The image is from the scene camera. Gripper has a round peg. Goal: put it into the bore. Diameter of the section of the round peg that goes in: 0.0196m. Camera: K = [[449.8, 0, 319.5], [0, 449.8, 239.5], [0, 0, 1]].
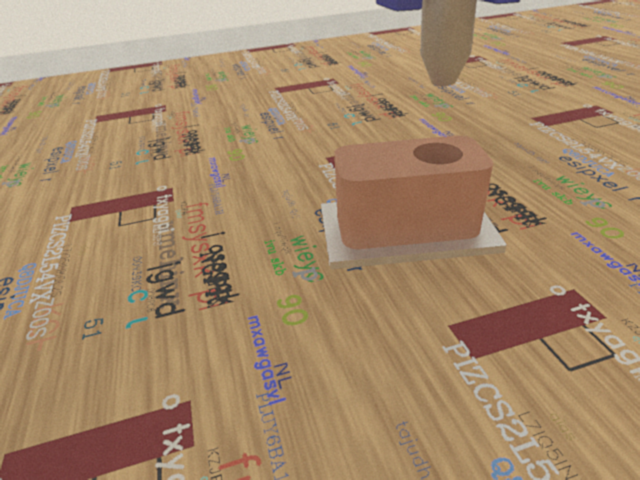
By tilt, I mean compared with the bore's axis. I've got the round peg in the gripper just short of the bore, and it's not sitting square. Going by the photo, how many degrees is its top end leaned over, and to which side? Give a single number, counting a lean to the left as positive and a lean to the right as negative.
1.9°
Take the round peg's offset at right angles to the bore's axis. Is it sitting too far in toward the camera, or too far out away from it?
Too far out away from it
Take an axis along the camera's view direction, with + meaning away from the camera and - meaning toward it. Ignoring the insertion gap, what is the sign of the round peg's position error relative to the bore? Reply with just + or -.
+
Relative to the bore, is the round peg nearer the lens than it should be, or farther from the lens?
Farther
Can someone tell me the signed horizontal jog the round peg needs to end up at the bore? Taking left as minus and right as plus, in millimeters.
+0.6 mm
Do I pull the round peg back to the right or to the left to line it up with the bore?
right
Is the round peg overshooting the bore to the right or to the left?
left
